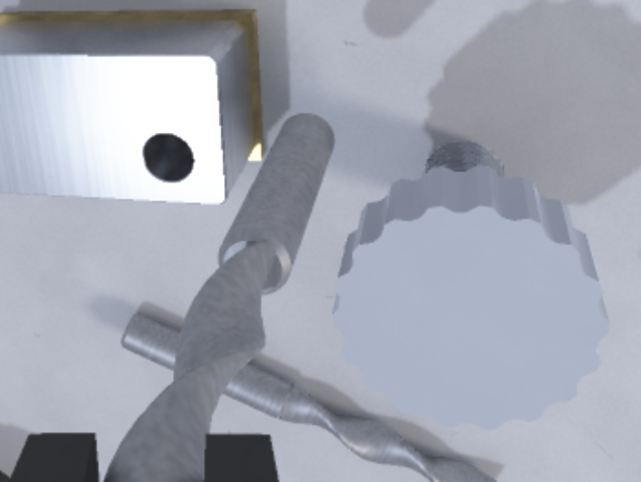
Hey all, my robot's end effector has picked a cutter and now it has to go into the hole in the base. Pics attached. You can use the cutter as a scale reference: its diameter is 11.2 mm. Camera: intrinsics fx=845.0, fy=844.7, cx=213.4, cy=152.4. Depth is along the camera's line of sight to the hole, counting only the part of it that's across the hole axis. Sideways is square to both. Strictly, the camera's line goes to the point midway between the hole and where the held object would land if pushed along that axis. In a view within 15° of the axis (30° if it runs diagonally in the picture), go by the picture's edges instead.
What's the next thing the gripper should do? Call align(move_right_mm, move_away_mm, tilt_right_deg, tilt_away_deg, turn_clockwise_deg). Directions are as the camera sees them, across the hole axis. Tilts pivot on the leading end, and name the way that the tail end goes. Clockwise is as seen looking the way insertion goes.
align(-23.1, 26.3, 0, 0, 0)
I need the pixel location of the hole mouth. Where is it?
[167, 158]
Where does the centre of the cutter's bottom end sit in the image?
[307, 137]
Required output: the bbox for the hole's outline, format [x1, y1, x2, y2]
[142, 133, 193, 182]
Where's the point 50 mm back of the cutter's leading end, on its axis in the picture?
[253, 263]
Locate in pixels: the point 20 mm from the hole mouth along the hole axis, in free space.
[138, 196]
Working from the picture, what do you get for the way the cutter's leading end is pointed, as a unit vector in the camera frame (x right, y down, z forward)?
[0.26, -0.39, 0.88]
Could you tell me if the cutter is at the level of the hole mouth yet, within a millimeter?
No
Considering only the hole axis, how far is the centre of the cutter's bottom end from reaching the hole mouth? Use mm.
9 mm
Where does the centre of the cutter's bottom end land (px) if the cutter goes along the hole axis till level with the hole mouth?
[314, 120]
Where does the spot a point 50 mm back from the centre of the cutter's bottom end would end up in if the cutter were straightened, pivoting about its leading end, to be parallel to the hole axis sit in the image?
[254, 263]
